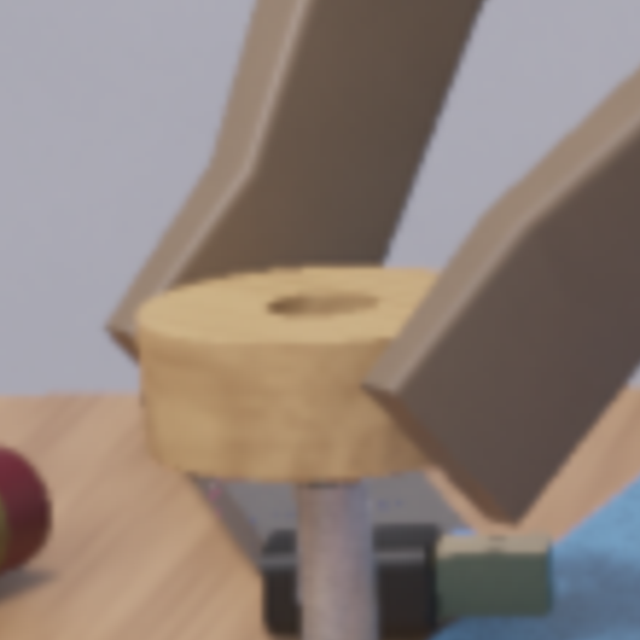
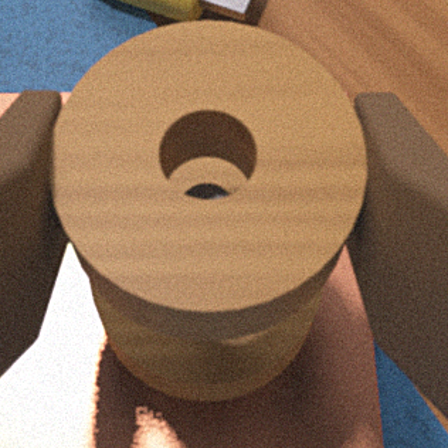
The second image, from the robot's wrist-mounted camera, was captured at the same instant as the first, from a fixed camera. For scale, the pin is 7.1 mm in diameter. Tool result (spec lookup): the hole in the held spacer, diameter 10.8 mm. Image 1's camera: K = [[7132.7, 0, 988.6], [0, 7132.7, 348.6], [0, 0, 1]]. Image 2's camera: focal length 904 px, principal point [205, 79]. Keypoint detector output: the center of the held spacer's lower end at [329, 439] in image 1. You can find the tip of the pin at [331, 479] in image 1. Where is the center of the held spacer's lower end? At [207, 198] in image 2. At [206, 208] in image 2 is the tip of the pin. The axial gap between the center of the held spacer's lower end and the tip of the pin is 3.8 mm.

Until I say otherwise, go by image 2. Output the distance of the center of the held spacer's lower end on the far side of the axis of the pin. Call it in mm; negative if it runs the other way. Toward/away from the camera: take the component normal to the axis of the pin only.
0
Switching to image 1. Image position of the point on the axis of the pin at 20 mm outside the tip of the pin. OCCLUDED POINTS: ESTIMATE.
[319, 270]
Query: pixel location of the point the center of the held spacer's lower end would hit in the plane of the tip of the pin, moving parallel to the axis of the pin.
[331, 478]
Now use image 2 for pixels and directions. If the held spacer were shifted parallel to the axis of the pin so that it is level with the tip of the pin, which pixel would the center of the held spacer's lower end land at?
[207, 209]
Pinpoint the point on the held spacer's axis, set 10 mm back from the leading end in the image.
[207, 164]
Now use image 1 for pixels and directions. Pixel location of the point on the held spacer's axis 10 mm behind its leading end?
[323, 334]
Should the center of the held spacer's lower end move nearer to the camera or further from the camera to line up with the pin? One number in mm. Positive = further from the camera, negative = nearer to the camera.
0
